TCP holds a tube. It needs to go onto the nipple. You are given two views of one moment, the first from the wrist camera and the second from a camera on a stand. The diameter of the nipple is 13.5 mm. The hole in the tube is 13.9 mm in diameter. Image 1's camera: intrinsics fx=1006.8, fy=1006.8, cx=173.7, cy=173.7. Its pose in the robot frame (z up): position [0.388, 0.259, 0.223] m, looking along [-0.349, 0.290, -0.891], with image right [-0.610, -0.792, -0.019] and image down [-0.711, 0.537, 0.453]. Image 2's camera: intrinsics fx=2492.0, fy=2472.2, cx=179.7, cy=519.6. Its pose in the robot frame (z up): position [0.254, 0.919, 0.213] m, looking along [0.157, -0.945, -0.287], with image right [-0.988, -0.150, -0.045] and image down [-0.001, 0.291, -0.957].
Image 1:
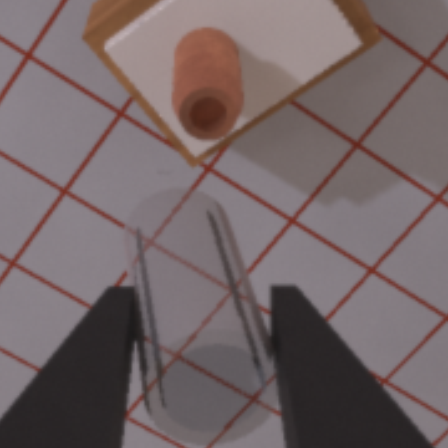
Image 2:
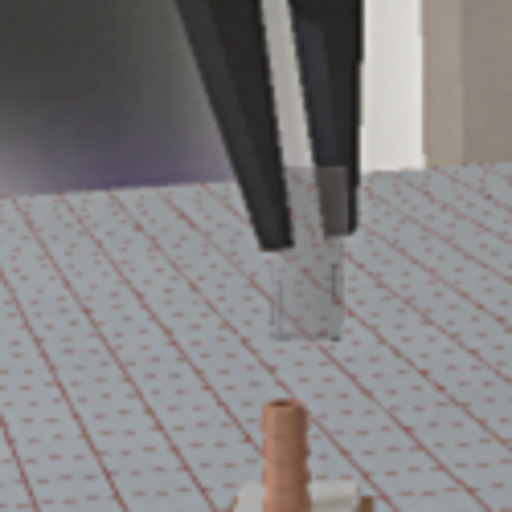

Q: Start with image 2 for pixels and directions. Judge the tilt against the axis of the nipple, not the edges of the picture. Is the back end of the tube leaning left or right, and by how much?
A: Right, 3°

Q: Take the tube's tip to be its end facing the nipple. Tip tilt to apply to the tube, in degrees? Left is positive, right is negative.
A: -3°

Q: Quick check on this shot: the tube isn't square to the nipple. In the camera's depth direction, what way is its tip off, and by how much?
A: Toward the camera, 7°

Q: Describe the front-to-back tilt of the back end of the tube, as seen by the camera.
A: Leaning away from the camera

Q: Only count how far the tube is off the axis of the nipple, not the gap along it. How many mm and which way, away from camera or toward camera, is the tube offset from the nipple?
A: 13.2 mm toward the camera.
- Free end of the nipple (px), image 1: (208, 114)
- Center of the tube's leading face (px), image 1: (177, 236)
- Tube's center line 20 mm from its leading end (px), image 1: (191, 298)
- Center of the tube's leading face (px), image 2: (306, 338)
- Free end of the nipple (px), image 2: (283, 403)
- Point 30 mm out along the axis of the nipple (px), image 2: (280, 289)
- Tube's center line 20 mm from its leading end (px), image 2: (307, 258)
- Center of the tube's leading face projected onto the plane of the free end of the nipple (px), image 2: (308, 415)
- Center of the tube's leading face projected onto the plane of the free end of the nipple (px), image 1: (179, 181)
